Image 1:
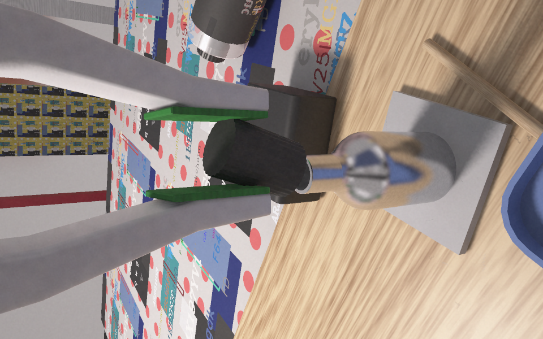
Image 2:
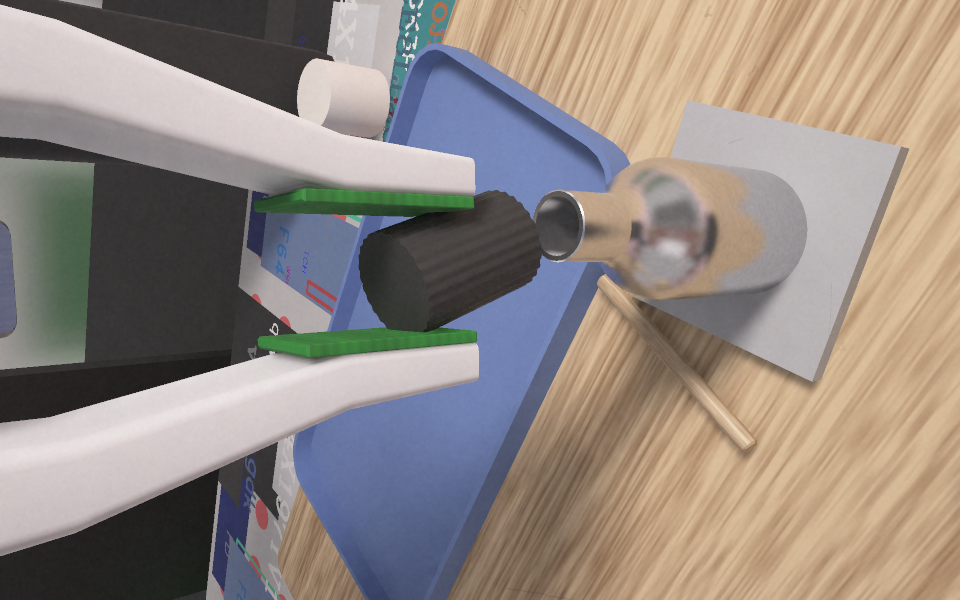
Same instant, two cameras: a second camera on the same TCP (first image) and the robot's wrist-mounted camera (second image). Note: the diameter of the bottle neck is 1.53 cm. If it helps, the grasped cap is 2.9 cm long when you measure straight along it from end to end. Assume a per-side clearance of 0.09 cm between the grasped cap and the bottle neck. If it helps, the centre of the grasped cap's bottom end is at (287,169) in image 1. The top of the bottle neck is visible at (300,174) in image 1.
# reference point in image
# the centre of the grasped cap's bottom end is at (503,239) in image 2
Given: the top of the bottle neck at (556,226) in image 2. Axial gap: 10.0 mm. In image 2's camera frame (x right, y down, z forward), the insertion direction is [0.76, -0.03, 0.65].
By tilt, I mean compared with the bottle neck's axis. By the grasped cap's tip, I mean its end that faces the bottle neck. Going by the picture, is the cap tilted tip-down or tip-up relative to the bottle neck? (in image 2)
tip-up

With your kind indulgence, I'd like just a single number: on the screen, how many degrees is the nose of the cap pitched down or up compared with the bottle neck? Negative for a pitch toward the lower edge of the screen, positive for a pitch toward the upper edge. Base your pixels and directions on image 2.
+18°

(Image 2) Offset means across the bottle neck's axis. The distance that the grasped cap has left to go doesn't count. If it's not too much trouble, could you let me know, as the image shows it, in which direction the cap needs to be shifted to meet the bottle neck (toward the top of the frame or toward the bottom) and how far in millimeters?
Toward the top of the frame, 3.0 mm

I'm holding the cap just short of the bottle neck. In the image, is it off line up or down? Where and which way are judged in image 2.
down

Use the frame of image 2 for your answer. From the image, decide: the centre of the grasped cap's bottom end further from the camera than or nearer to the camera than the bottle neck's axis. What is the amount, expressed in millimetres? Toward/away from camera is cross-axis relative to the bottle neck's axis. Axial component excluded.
further, 5.4 mm

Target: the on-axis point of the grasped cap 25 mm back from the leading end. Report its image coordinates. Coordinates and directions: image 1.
(229,149)

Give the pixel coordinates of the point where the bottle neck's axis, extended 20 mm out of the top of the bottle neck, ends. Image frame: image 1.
(256,177)

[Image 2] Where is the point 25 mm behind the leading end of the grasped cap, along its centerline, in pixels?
(410,278)

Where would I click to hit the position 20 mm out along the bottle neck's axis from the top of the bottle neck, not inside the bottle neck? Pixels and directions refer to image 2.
(485,223)

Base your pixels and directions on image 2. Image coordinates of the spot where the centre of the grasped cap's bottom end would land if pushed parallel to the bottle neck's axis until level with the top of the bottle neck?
(537,239)

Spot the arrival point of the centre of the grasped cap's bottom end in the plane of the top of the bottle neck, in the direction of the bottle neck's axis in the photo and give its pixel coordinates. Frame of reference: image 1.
(309,168)
